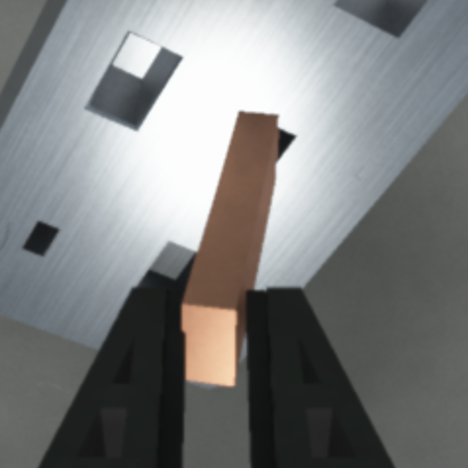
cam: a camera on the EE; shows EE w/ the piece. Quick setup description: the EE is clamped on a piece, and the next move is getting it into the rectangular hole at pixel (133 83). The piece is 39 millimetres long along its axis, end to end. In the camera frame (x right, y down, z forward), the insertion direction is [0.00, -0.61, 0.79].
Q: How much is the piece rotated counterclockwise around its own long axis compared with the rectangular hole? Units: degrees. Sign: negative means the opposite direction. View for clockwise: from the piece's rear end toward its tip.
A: 29
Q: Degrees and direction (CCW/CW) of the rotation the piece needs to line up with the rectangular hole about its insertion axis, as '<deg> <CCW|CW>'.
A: 29 CW
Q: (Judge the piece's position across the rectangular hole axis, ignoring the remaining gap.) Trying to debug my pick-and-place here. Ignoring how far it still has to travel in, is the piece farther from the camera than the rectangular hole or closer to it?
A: Farther
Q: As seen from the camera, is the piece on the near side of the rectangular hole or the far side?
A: far
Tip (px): (257, 146)
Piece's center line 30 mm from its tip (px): (222, 290)
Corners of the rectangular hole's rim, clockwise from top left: (130, 35), (179, 58), (136, 128), (88, 107)
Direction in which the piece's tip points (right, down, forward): [0.17, -0.58, 0.80]
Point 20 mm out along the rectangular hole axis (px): (122, 172)
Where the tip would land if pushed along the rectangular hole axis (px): (256, 133)
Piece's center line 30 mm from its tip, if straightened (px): (265, 298)
